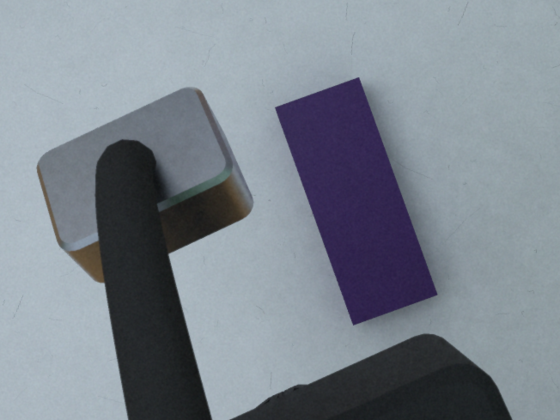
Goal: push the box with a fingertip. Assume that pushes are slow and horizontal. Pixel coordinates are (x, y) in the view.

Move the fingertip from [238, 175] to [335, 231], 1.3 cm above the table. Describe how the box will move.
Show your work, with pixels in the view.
In the view, it goes mostly right.
The center of mass is at [355, 201].
The push's line passes below the center of mass.
Pushing right, below the center of mass, turns it counterclockwise.
Answer: It slides, and turns counterclockwise by about 10° (seen from above).
